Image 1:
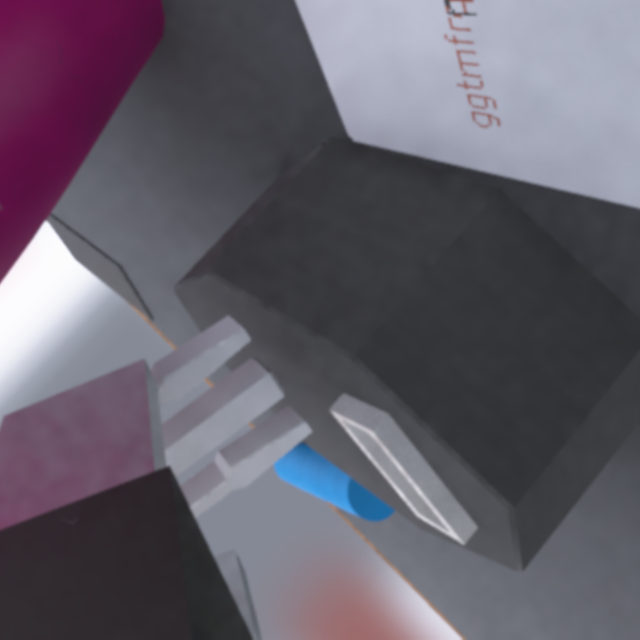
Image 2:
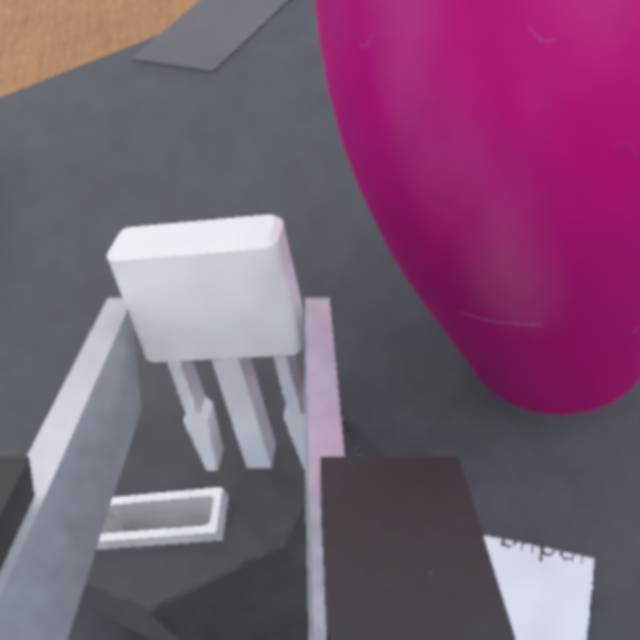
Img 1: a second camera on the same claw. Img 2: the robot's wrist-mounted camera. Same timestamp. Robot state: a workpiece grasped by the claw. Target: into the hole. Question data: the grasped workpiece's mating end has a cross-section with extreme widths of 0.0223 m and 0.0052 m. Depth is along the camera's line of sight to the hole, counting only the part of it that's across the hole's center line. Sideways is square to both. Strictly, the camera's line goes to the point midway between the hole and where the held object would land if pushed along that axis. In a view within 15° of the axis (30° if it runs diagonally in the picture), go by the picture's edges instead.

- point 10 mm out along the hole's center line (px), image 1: [350, 533]
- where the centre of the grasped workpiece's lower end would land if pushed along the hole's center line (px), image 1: [280, 364]

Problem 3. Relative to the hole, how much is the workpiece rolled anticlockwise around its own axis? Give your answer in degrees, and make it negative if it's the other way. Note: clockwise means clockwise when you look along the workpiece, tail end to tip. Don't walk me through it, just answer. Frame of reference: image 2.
-1

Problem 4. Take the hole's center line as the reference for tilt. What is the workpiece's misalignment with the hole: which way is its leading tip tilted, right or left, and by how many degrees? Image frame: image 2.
Left, 11 degrees

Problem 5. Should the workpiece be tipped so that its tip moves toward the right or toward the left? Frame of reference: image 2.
Its tip should move toward the right.
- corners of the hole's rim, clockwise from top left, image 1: [340, 418], [370, 434], [452, 534], [420, 515]

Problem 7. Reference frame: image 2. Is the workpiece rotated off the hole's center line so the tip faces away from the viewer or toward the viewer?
toward

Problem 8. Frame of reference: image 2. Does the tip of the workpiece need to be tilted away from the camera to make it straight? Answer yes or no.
yes
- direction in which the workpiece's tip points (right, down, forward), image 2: [0.19, 0.84, 0.51]

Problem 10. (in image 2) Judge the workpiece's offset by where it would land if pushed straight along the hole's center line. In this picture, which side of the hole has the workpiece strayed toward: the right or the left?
It has strayed toward the right.

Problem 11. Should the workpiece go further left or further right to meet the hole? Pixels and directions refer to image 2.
left
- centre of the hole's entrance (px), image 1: [396, 477]
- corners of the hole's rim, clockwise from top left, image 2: [101, 505], [214, 494], [210, 525], [94, 534]
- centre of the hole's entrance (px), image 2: [154, 514]
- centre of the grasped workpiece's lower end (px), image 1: [270, 374]

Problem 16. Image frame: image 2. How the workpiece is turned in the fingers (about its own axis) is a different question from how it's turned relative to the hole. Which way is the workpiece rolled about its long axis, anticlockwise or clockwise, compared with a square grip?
clockwise
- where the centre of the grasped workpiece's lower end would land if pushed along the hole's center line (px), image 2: [265, 463]
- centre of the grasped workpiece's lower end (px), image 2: [262, 457]
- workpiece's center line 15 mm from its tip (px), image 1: [183, 439]
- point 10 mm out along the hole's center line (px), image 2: [129, 488]
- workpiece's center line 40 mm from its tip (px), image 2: [207, 281]

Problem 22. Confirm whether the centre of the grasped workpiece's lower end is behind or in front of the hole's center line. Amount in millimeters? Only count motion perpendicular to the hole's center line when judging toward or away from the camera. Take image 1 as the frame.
in front, 8.2 mm

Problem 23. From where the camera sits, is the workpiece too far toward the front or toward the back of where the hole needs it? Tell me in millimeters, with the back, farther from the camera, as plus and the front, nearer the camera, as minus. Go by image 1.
-8.2 mm
